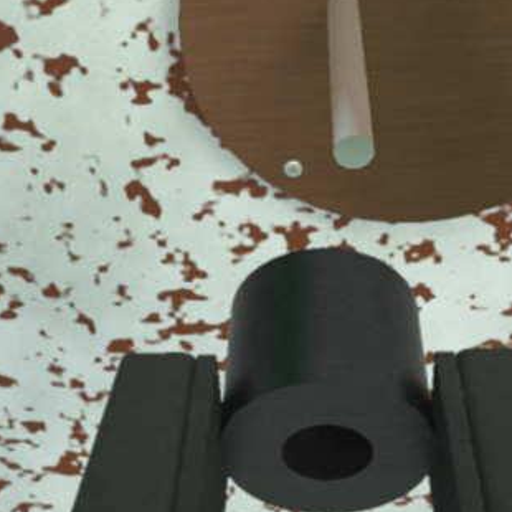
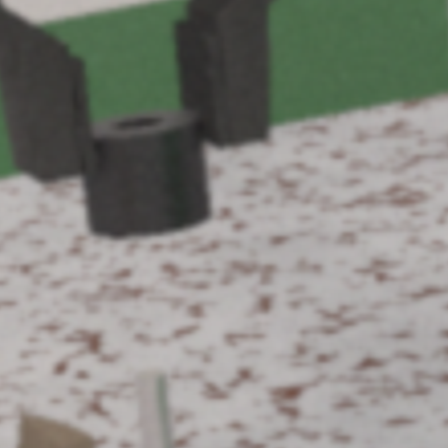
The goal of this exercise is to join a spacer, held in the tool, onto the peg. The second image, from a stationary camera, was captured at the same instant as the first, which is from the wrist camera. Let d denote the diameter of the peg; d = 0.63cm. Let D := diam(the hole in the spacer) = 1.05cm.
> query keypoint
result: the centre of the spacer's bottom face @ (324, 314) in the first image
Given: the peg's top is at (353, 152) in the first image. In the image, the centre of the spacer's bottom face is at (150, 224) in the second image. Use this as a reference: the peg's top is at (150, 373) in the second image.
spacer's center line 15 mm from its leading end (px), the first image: (326, 407)
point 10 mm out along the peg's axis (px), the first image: (356, 190)
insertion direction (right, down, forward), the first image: [0.02, -0.56, 0.83]
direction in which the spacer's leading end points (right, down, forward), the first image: [0.02, -0.59, 0.81]
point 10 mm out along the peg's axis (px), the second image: (145, 327)
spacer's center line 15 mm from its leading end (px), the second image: (141, 153)
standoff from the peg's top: 29.7 mm
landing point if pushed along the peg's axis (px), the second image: (165, 362)
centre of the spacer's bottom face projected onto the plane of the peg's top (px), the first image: (321, 182)
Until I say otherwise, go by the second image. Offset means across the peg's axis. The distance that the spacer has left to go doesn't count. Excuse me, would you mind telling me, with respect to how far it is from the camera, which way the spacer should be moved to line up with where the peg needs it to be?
Nearer the camera
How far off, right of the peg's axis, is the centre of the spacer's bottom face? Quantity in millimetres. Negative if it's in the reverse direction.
3.2
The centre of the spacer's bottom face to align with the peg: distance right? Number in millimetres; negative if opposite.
-3.2
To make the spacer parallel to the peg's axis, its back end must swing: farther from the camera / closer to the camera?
closer
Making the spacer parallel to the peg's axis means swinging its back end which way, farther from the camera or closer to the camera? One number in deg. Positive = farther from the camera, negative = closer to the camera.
-2
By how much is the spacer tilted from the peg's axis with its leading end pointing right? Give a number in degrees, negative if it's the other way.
1
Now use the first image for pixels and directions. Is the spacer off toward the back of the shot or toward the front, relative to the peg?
Toward the back
